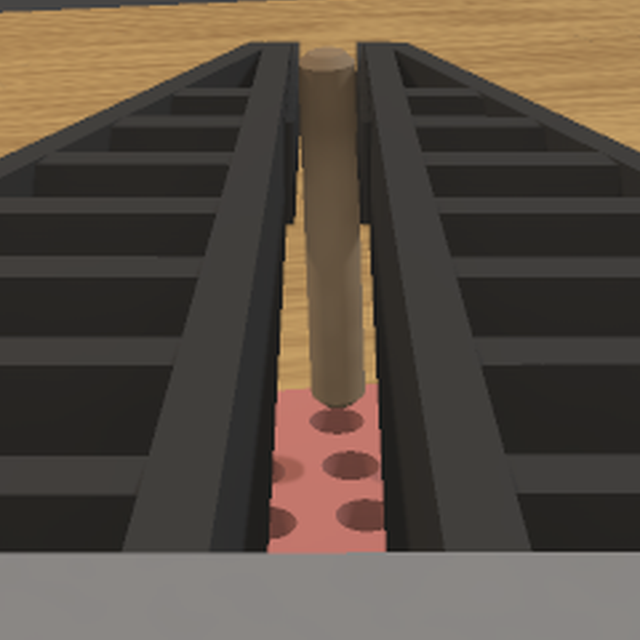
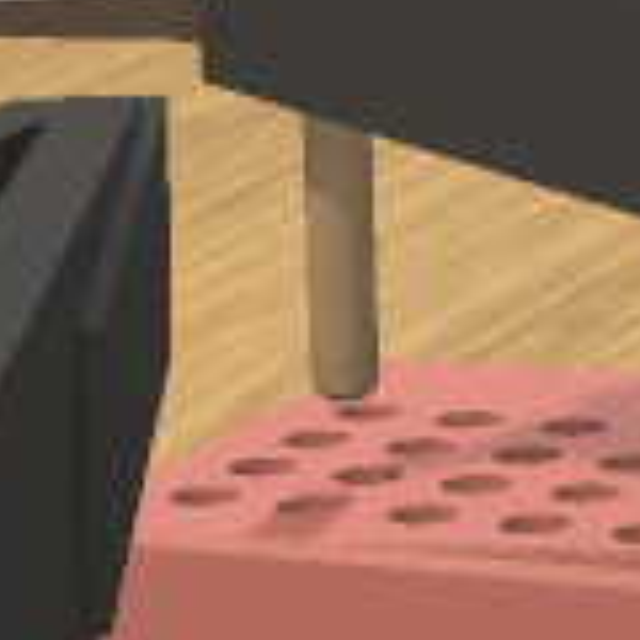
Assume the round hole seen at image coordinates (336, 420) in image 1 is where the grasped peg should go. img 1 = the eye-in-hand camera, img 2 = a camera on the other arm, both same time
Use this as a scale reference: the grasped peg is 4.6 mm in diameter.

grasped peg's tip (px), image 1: x=338, y=399
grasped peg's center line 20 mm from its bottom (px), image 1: x=330, y=181
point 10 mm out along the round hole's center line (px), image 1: x=337, y=318
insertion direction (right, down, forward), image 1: [0.00, 0.97, 0.23]
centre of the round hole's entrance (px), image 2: x=262, y=467
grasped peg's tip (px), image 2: x=345, y=396
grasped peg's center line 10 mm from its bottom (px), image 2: x=341, y=253
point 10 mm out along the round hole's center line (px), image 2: x=255, y=325
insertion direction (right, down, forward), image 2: [0.04, 0.99, 0.16]
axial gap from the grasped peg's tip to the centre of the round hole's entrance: 5.7 mm
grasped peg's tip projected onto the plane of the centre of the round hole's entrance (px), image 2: x=349, y=477
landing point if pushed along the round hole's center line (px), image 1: x=338, y=460

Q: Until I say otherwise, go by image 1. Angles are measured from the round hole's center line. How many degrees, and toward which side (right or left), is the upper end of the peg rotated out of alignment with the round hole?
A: 2.1° to the left

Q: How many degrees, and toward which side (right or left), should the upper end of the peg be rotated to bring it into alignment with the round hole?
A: 2.1° to the right

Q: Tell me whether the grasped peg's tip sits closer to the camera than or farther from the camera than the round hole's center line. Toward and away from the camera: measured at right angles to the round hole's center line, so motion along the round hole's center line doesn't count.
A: closer

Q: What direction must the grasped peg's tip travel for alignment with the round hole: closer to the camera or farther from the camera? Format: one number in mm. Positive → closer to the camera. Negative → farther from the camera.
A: -7.3

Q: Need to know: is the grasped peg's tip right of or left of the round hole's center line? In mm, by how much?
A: 0.1 mm right

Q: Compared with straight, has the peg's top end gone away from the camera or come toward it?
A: Toward

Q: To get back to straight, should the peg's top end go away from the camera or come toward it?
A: Away
